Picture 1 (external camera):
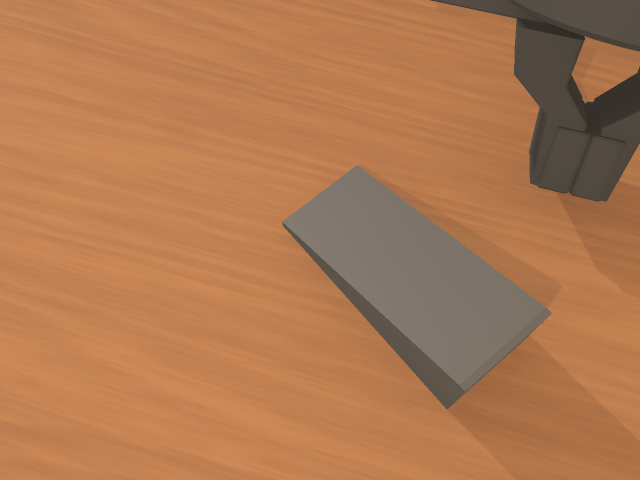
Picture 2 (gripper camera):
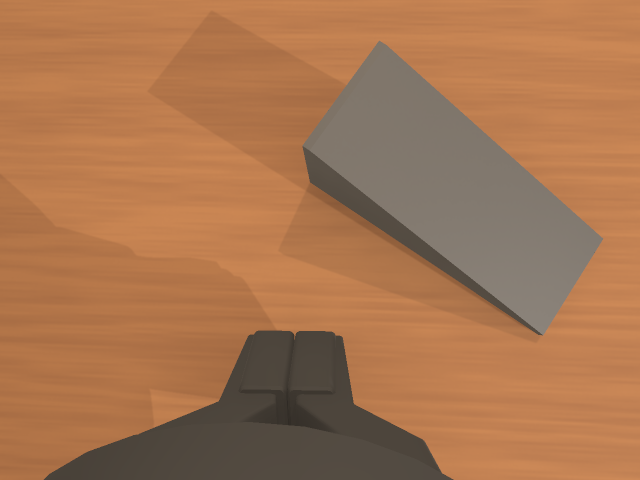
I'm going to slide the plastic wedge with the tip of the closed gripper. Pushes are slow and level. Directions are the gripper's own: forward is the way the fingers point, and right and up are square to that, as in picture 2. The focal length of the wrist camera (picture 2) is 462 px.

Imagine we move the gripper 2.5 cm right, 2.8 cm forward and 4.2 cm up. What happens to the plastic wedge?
It slides, and turns clockwise by about 20° (seen from above).
